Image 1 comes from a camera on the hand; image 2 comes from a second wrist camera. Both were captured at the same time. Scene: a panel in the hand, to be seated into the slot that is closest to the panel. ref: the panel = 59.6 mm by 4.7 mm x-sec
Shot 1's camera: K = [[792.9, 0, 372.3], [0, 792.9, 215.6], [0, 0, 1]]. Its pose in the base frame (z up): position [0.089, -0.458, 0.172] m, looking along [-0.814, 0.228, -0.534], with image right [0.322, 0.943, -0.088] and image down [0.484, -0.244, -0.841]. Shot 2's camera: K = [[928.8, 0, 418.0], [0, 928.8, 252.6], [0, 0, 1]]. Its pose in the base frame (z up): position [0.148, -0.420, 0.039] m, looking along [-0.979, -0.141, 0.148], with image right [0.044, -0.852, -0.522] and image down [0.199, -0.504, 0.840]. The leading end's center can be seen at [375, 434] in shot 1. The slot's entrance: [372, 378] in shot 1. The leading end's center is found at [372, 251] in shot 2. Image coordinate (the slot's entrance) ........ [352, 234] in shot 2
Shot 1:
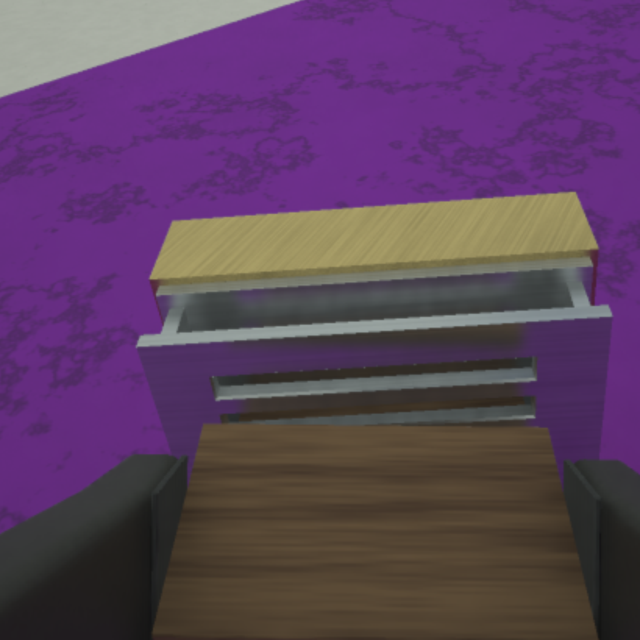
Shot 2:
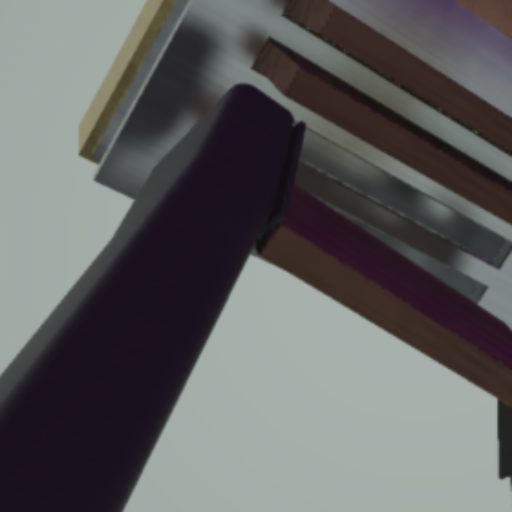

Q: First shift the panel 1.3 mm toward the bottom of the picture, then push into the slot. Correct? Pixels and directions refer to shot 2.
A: No. Twist the panel 6° anticlockwise, as seen from its tail end. Then make that move, and push it straight in.
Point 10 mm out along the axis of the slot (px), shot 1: [372, 419]
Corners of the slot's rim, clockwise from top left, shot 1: [211, 378], [535, 358], [534, 379], [216, 398]
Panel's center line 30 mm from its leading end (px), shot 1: [375, 595]
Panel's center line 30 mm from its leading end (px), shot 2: [432, 326]
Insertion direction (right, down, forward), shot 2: [-0.32, -0.35, 0.88]
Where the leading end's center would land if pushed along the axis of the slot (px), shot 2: [353, 227]
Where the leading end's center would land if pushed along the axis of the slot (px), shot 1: [375, 383]
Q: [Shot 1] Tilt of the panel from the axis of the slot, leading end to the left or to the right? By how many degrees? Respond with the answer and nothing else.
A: 0°
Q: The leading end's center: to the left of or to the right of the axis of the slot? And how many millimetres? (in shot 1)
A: Right, 0.5 mm
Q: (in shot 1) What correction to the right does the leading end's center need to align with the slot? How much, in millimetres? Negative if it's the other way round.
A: -0.5
